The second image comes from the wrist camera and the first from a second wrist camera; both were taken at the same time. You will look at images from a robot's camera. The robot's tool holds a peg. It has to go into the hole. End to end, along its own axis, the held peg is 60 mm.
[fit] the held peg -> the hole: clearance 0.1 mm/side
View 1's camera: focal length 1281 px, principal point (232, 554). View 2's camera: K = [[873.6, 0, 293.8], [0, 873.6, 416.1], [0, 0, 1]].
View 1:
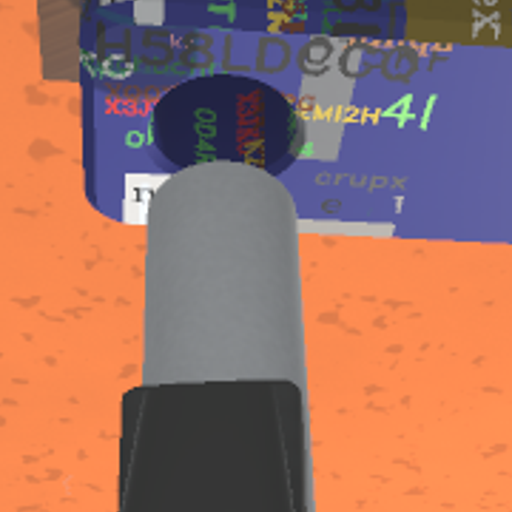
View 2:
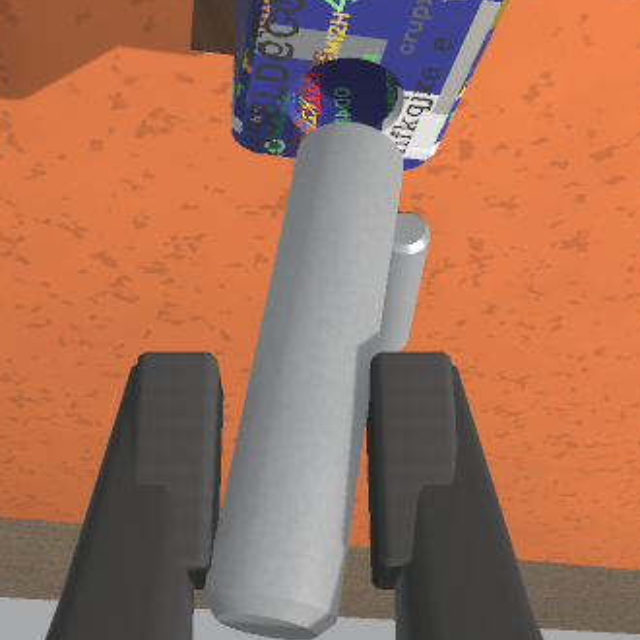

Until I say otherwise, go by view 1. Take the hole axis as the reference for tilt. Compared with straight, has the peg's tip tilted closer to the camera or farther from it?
Farther from the camera.
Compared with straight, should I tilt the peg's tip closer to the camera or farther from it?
Closer to the camera.
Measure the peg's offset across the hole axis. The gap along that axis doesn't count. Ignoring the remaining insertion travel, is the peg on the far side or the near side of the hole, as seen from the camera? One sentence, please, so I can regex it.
It is on the far side.
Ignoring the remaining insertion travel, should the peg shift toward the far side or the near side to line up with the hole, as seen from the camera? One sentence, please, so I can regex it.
It should shift toward the near side.
